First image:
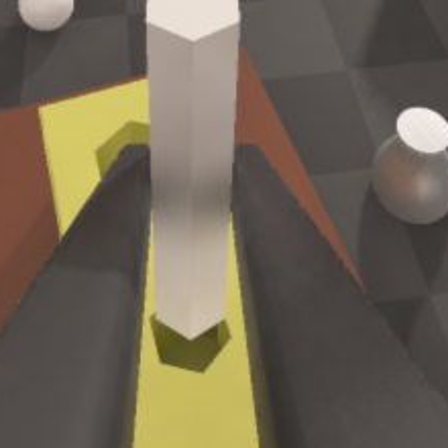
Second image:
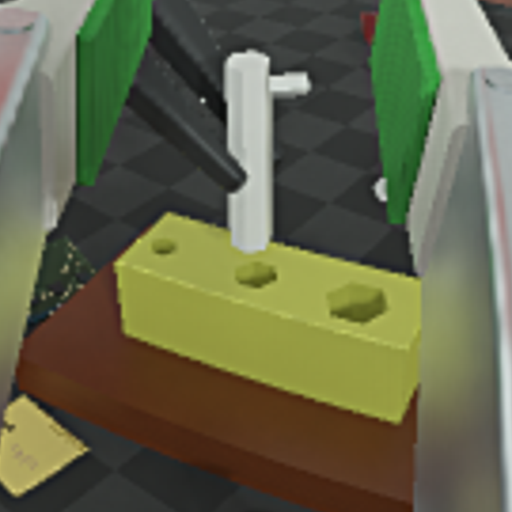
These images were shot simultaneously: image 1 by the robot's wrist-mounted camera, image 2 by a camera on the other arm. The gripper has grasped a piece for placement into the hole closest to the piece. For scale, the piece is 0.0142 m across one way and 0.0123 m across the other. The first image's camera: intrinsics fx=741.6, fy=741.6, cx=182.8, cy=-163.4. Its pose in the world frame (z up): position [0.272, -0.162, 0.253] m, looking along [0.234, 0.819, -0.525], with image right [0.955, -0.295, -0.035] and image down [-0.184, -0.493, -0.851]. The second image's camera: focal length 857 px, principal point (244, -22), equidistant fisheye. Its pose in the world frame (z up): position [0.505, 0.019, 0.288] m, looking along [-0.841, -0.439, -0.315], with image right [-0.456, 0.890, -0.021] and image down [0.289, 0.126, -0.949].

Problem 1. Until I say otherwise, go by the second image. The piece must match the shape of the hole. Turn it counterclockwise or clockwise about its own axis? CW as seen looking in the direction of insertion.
Counterclockwise
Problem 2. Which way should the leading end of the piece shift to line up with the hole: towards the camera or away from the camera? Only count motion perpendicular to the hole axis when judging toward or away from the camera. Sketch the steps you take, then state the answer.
The second image: tip at (250, 240), hole at (255, 274)
The first image: tip at (190, 297), hole at (189, 327)
Let g be the gap along the axis, d the offset away from the second image's camera, and s the offset to the right in the second image
s ≈ -1.6 mm
In the second image it looks 12.0 mm out along the axis: 0.79 g + 0.62 d = 12.0
In the first image it looks 4.5 mm out along the axis: 0.42 g - 0.6 d + 0.68 s = 4.5
Solving: g = 14.5 mm, d = 0.9 mm
=> Towards
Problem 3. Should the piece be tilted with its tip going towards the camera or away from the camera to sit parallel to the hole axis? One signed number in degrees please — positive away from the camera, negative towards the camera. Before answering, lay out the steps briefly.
If it were straight, the piece would be seen about 54° from end-on
It's seen about 51° from end-on
Its back end leans 54 - 51 = 3° towards the camera, so its tip points away from the camera
=> -3
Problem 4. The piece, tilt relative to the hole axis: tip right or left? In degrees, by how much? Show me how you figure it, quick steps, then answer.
Tip at (250, 240)
50 mm back along its center line: (248, 117)
If it were straight, that would be at (247, 113)
The difference has a component of 0.9 px right
At about 3.15 px/mm, that's 0.9 / 3.15 = 0.3 mm
Its back end leans asin(0.3 / 50) = 0° that way
=> 0 degrees
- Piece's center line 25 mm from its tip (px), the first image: (190, 211)
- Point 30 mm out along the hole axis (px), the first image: (184, 240)
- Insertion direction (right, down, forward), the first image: [0.04, 0.85, 0.52]
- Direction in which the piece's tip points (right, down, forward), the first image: [0.00, 0.87, 0.49]
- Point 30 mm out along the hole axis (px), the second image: (254, 205)
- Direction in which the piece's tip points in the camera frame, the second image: [0.02, 0.93, 0.37]
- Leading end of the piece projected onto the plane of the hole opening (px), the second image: (251, 273)
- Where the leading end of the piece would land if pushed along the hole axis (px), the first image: (192, 337)
